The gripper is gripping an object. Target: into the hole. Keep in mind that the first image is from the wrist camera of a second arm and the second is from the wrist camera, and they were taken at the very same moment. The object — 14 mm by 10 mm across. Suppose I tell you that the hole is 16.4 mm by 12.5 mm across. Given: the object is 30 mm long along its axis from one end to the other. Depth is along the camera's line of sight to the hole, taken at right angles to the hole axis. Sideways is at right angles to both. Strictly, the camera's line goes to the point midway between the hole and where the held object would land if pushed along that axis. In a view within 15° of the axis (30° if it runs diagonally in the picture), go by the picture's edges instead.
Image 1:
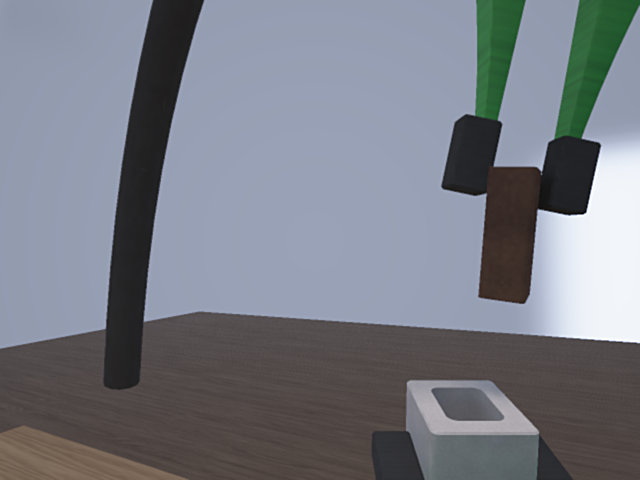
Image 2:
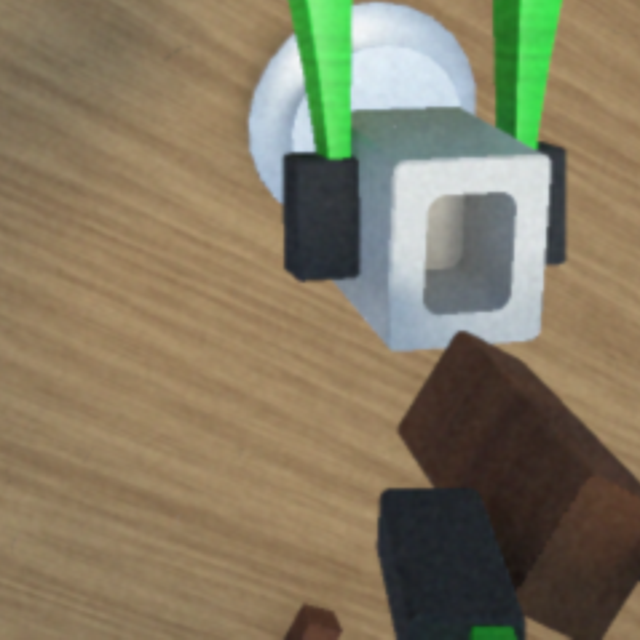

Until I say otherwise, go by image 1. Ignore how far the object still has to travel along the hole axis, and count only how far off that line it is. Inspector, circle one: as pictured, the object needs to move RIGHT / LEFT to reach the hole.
Left
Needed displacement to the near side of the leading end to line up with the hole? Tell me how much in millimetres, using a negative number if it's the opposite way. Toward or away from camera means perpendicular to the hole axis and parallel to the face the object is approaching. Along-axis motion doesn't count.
11
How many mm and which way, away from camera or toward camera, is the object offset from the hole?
11 mm away from the camera.
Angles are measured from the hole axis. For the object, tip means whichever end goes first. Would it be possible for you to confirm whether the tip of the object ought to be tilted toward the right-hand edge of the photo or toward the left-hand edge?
It ought to be tilted toward the right-hand edge.
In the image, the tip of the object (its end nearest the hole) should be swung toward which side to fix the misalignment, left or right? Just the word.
right
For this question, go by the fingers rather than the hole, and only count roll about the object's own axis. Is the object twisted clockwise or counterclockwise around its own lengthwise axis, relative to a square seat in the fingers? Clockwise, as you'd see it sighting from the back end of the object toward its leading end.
clockwise
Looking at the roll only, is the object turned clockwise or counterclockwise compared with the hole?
clockwise
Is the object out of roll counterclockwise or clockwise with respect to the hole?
clockwise
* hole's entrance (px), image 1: [465, 402]
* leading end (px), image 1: [504, 295]
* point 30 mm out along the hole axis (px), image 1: [470, 272]
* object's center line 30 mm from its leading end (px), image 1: [515, 169]
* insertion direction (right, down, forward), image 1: [0.00, 0.99, 0.10]
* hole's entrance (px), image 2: [470, 253]
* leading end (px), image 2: [461, 398]
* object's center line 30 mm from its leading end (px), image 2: [593, 562]
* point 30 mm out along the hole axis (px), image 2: [589, 353]
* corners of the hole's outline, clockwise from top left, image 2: [428, 195], [517, 191], [510, 309], [422, 316]
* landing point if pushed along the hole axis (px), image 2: [387, 314]
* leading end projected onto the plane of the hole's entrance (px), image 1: [500, 388]
